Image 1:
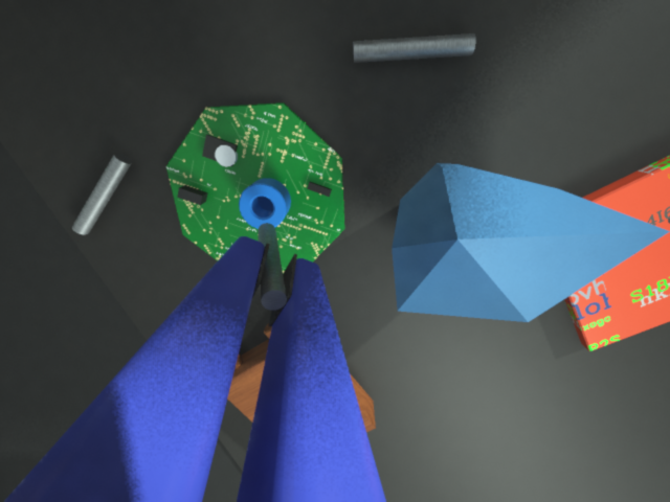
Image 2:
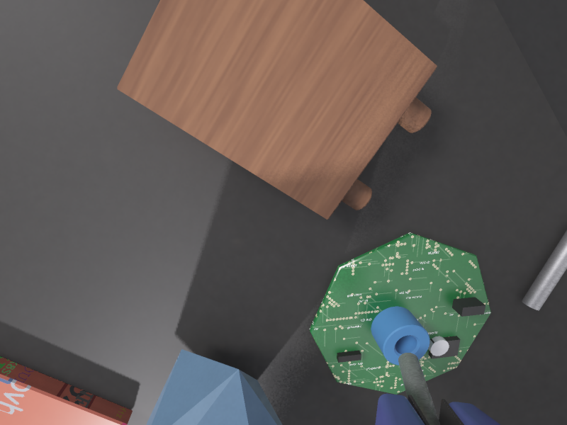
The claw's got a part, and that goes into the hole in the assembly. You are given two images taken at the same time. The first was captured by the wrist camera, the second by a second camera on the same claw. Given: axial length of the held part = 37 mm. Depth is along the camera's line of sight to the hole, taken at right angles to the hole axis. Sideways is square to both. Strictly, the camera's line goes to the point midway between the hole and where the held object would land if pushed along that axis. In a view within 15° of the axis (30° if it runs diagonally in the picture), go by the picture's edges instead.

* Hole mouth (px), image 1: (262, 207)
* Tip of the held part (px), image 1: (266, 231)
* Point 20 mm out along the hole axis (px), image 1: (245, 225)
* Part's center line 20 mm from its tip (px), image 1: (270, 262)
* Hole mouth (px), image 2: (407, 346)
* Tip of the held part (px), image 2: (408, 360)
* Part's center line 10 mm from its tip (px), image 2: (416, 387)
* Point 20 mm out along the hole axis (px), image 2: (443, 398)
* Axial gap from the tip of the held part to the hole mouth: 0.97 cm
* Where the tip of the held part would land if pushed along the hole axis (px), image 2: (393, 338)
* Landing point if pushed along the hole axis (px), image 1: (273, 222)

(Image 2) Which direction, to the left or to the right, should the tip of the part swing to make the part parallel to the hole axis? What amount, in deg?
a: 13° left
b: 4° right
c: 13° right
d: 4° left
a

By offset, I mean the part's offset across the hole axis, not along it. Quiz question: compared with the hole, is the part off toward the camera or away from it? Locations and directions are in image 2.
Toward it

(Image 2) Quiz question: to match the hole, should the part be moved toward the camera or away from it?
Away from it

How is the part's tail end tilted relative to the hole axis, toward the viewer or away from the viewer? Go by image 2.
Toward

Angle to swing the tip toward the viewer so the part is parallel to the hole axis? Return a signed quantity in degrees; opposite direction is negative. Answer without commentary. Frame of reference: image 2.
10
